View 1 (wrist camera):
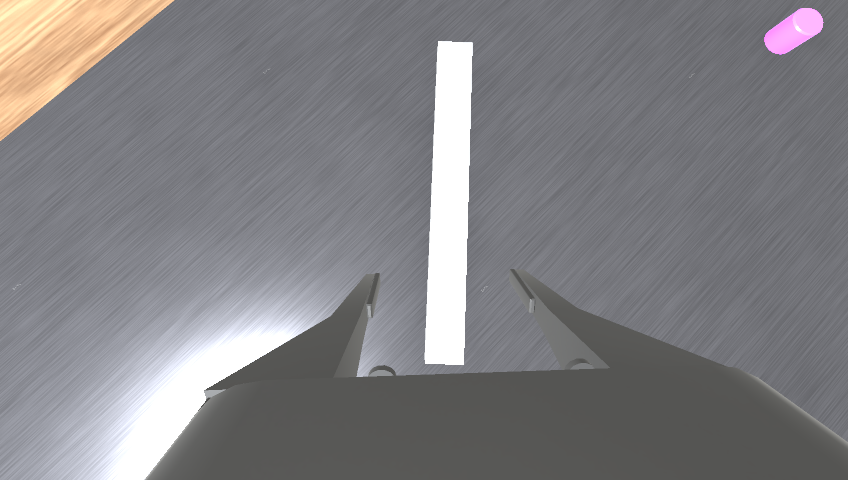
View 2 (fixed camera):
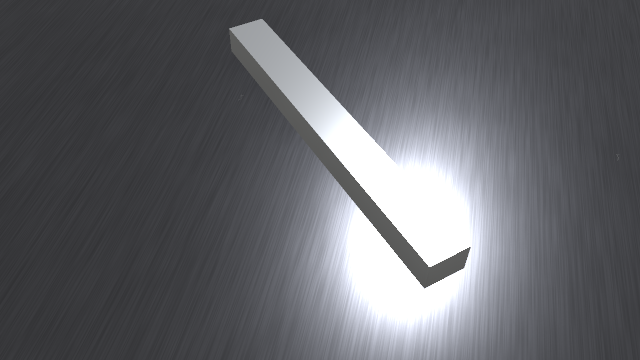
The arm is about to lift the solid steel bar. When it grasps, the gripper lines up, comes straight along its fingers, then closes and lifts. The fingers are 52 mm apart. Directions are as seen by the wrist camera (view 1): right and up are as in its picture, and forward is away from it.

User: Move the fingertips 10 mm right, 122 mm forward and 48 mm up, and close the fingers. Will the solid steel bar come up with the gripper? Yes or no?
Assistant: Yes

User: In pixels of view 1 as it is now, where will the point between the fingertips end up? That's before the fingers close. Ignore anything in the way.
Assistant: (447, 196)

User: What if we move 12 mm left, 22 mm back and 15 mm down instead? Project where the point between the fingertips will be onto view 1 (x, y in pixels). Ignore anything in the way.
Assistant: (412, 328)

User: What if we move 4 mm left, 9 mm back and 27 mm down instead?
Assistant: (435, 351)

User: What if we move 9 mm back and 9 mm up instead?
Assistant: (446, 255)

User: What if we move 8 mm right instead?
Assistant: (465, 276)

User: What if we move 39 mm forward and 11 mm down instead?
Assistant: (440, 289)

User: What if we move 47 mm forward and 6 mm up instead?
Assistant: (439, 256)

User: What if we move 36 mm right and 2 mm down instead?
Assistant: (535, 281)

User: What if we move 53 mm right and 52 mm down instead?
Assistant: (575, 405)
